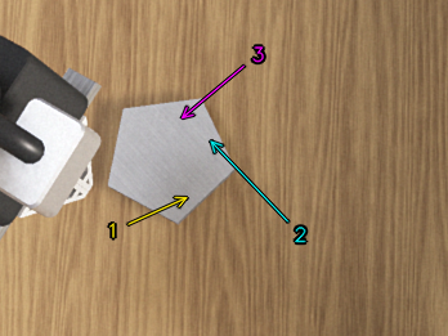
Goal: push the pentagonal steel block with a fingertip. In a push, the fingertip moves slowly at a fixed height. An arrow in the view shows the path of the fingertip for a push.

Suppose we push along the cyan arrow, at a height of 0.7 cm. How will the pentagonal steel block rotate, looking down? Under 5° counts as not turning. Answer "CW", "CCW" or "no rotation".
CCW
